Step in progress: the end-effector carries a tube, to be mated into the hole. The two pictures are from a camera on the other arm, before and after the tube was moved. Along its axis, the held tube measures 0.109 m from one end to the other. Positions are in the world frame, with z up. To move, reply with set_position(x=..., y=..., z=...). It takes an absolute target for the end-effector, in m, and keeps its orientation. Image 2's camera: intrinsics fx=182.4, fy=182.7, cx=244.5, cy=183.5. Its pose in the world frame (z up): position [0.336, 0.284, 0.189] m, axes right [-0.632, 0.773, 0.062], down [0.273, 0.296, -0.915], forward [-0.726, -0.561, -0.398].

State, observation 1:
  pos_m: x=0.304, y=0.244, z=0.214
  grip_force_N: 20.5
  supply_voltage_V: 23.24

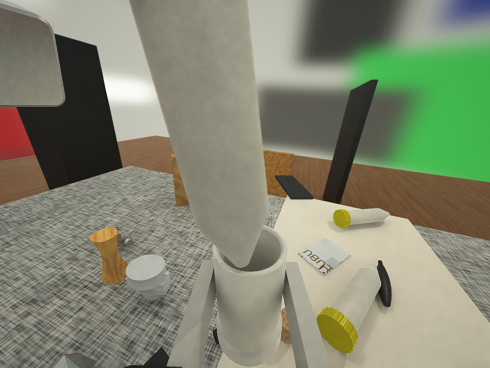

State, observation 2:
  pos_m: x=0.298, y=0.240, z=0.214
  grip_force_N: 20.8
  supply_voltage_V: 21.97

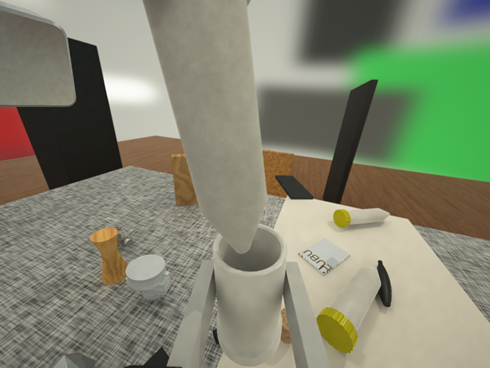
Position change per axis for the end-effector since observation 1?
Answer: x=-0.006, y=-0.004, z=0.000
